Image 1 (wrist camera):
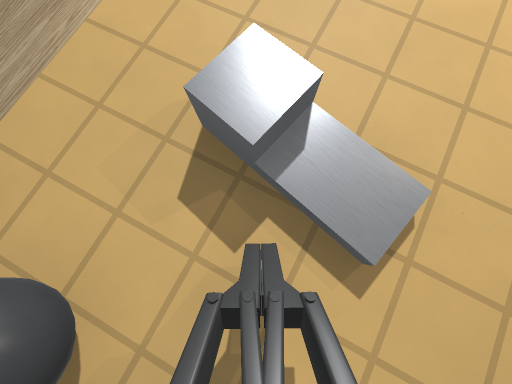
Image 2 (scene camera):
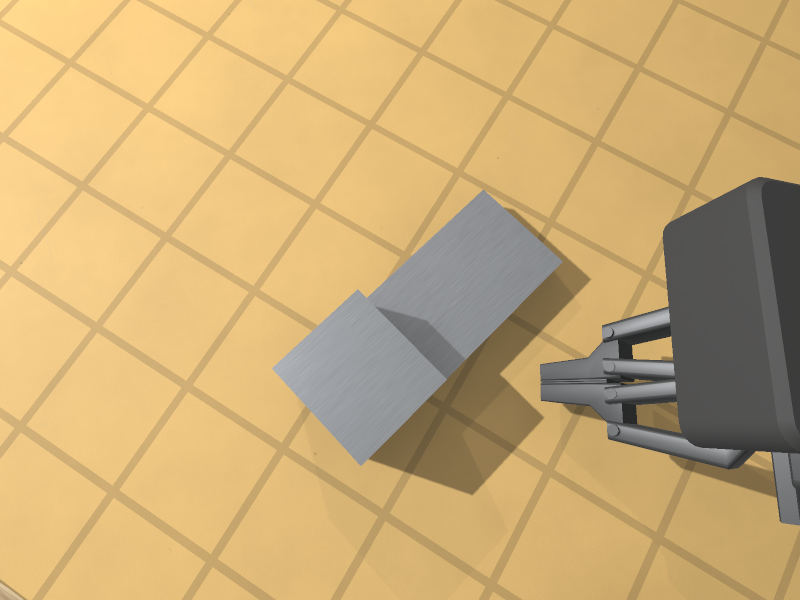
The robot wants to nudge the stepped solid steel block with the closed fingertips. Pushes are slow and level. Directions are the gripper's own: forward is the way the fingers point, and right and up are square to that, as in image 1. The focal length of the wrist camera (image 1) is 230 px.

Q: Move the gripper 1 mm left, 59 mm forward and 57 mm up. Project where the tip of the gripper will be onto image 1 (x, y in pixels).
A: (257, 125)

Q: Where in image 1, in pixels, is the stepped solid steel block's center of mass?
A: (287, 133)

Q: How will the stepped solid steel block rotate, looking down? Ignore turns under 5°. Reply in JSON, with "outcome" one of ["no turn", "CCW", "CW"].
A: {"outcome": "CW"}

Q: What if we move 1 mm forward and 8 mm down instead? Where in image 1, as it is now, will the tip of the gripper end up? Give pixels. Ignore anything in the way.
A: (261, 260)
